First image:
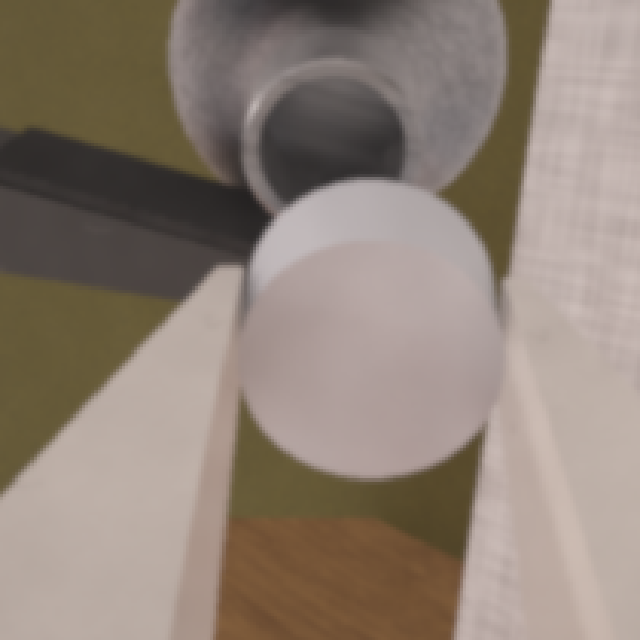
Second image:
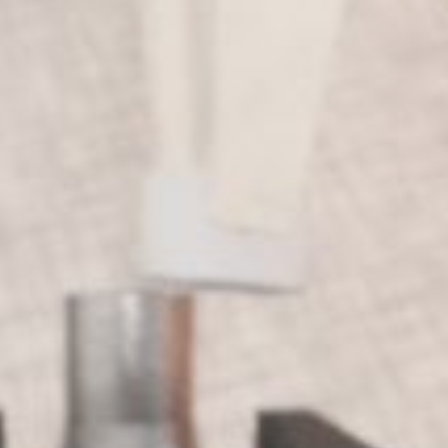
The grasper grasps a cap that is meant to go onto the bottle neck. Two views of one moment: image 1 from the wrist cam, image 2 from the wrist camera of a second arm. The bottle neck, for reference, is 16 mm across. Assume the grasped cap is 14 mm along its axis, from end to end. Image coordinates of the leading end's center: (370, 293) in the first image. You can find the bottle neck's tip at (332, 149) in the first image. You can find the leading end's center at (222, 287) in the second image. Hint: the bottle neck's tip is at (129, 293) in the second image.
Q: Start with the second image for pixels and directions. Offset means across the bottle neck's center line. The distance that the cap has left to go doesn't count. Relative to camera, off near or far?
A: Far
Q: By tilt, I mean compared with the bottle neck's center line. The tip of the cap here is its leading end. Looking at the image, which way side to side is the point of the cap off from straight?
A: Left
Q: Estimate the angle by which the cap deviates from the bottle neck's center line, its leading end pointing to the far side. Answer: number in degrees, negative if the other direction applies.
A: -1.1
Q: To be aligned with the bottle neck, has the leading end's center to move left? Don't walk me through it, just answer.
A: yes
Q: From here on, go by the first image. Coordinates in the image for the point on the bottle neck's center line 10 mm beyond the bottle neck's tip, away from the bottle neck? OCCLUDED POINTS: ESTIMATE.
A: (330, 181)
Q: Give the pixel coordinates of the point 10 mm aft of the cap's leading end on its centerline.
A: (371, 343)
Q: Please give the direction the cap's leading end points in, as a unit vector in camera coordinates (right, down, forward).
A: [-0.10, -0.42, 0.90]
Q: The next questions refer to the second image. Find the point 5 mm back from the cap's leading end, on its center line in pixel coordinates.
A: (224, 248)
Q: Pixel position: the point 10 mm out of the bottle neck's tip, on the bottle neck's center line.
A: (129, 212)
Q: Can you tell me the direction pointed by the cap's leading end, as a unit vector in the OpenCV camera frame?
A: [-0.08, 1.00, -0.03]
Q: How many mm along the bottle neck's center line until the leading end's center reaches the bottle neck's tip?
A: 0.9 mm
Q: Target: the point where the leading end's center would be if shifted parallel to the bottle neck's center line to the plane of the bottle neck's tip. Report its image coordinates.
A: (222, 294)
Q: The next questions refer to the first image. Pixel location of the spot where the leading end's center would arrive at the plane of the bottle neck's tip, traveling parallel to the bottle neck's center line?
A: (370, 289)
